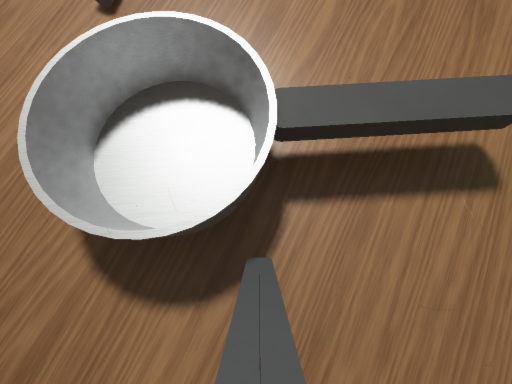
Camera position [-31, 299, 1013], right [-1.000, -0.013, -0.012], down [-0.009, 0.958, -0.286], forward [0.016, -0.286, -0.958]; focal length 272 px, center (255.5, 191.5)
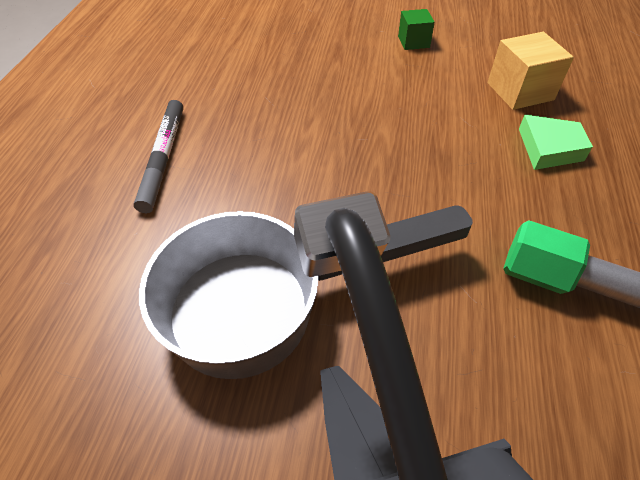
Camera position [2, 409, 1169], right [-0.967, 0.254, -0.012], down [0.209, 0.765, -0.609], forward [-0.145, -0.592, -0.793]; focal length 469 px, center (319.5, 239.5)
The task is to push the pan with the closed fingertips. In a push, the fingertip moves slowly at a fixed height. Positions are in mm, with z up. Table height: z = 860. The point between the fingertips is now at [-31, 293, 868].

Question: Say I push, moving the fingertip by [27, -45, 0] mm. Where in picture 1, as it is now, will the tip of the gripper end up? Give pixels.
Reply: [212, 179]

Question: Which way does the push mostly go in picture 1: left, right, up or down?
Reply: up

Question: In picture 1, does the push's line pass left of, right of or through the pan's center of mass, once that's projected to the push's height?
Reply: Through it

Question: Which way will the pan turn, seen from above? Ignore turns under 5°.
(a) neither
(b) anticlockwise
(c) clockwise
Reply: a
